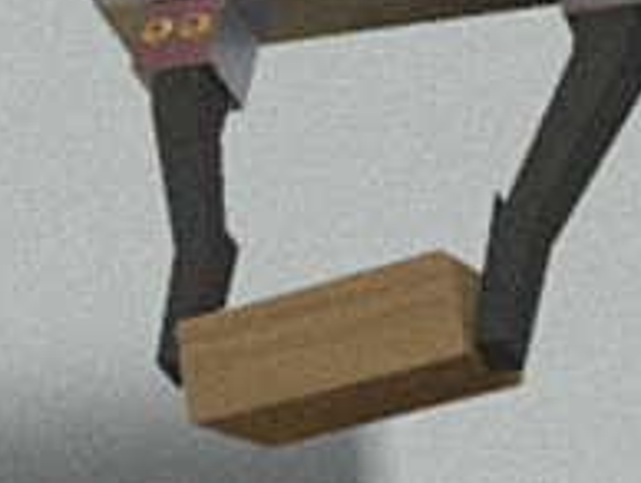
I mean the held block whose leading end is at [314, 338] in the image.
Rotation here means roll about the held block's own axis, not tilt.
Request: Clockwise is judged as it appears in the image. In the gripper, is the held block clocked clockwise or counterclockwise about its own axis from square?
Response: Counterclockwise

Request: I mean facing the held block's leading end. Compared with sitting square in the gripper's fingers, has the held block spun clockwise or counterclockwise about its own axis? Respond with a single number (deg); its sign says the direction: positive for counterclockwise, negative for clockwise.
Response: 11

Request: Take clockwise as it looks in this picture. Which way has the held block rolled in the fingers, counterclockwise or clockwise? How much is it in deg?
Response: Counterclockwise, 11°

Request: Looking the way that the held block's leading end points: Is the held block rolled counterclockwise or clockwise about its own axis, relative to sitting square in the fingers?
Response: Clockwise
